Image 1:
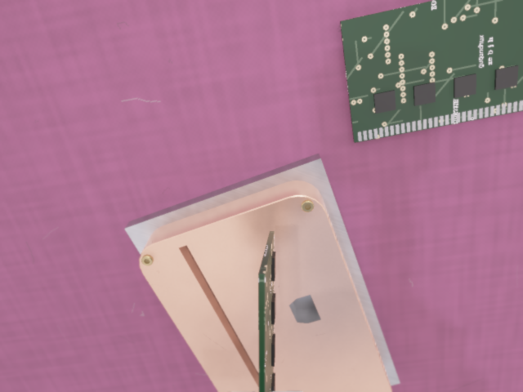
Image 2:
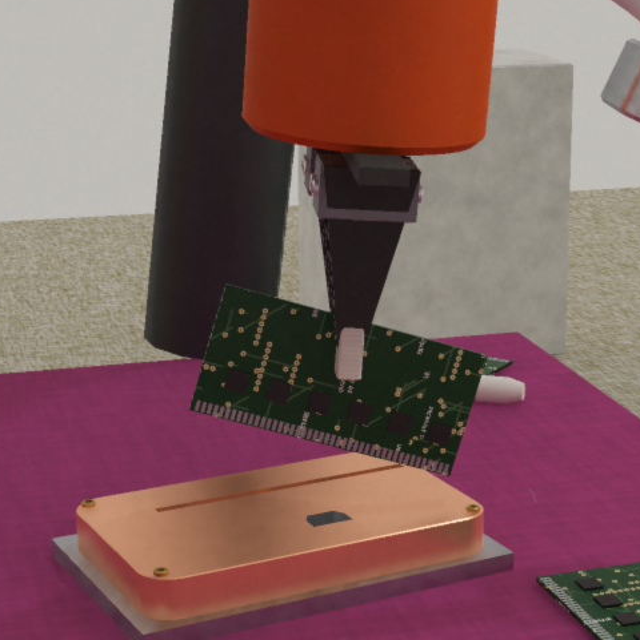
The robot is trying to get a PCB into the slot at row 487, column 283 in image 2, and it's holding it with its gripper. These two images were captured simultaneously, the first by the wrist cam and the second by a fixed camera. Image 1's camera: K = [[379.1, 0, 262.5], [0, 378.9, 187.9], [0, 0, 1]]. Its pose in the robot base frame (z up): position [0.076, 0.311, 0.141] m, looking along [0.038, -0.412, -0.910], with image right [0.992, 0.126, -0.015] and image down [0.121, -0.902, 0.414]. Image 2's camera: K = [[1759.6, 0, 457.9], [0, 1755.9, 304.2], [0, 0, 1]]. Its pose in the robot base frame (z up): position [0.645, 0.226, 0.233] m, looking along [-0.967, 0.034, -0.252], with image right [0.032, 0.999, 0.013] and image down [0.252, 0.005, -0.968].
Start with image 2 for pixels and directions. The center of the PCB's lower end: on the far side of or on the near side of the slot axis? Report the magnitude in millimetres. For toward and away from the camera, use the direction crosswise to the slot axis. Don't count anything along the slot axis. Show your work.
Image 2: leading end at (321, 443), slot at (283, 486)
Image 1: leading end at (271, 352), slot at (231, 331)
Let g be the gap along the axis, d the offset away from image 2's camera, and s the offset to the right in image 2
s ≈ 12.8 mm
In image 2 it looks 14.1 mm out along the axis: 0.94 g + 0.35 d = 14.1
In image 1 it looks 15.5 mm across the axis (right is positive): -1.0 d - 0.06 s = 15.5
Solving: g = 21.1 mm, d = -16.3 mm
=> 16.3 mm to the near side
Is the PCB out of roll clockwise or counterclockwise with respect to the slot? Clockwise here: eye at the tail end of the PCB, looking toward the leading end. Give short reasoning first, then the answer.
Across its leading end, its midline runs from (195, 411) to (443, 474)
Matched to the slot, that would run from (205, 425) to (427, 459)
So it's rolled about 21° clockwise
=> Clockwise
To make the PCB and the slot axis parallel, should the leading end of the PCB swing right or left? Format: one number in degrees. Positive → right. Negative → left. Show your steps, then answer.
Leading end at (321, 443)
20 mm back along its center line: (338, 386)
If it were straight, that would be at (321, 385)
The difference has a component of 17.8 px right
At about 3.05 px/mm, that's 17.8 / 3.05 = 5.8 mm
Its tail end leans asin(5.8 / 20) = 17° that way, so its leading end points left
=> 17
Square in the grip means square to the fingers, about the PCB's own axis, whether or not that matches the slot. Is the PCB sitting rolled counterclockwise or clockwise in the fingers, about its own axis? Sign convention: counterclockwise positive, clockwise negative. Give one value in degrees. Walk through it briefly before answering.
Across its leading end, its midline runs from (195, 411) to (443, 474)
Square in the fingers, that would run from (195, 411) to (442, 473)
So it's rolled about 1° clockwise
=> -1
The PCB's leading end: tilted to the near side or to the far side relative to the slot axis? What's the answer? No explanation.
Near side
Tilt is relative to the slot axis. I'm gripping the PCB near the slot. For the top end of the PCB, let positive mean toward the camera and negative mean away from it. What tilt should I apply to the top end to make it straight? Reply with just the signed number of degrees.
5
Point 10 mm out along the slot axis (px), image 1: (228, 350)
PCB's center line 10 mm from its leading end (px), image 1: (270, 369)
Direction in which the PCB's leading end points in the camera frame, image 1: [0.08, -0.12, 0.99]
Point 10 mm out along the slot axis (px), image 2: (283, 459)
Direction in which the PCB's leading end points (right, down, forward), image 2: [-0.30, 0.95, 0.13]
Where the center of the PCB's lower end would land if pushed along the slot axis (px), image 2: (321, 503)
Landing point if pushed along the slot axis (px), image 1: (271, 311)
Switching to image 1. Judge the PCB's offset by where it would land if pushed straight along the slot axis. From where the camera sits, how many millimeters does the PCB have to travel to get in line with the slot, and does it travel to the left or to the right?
16.4 mm, to the left
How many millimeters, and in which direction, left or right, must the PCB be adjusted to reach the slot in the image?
16.4 mm, left
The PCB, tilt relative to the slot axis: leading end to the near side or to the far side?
Far side
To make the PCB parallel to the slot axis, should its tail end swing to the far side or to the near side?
Far side
